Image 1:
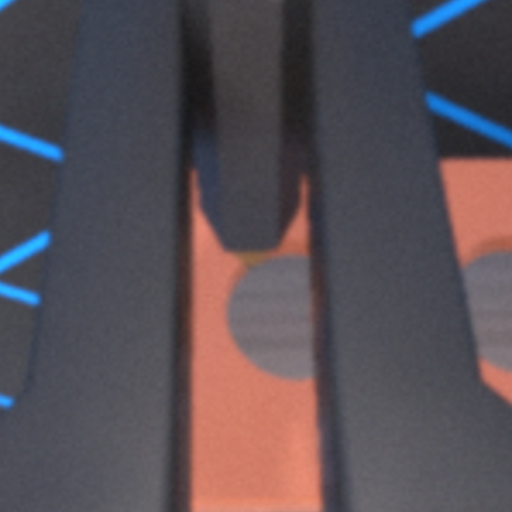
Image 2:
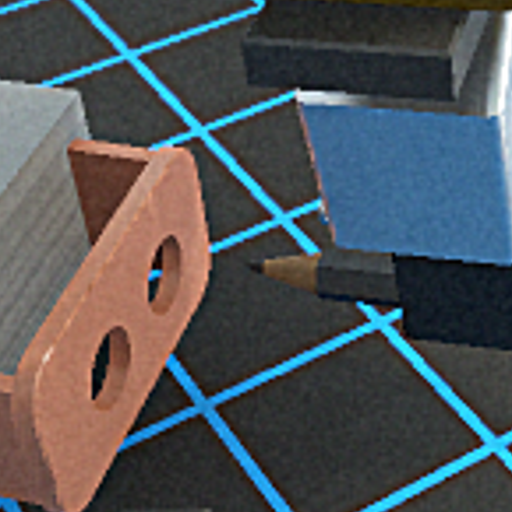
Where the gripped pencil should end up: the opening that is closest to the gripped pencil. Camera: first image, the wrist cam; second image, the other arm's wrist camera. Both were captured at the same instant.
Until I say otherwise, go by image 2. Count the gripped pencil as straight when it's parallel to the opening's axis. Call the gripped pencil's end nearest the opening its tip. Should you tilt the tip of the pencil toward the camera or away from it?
toward
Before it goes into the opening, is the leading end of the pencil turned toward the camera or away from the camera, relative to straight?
away
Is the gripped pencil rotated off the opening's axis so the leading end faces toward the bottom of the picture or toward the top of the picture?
down
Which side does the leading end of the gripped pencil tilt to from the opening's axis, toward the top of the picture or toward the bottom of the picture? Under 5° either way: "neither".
neither
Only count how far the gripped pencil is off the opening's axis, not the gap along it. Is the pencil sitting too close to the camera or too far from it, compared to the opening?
Too far
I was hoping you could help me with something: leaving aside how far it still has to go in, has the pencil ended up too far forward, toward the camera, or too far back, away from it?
back
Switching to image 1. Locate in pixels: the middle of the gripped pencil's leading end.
[251, 265]
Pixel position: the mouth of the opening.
[295, 307]
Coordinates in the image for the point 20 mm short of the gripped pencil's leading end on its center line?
[249, 171]
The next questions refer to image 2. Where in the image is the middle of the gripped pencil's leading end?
[246, 265]
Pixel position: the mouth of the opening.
[165, 276]
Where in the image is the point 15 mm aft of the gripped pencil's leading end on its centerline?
[335, 275]
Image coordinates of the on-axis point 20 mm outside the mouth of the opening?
[283, 295]
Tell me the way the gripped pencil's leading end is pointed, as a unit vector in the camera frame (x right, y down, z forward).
[-0.97, -0.11, 0.24]
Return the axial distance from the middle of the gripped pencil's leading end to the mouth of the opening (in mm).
12.4
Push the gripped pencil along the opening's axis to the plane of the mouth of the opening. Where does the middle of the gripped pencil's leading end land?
[174, 254]
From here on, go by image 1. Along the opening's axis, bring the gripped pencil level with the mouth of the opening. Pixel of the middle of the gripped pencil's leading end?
[250, 320]
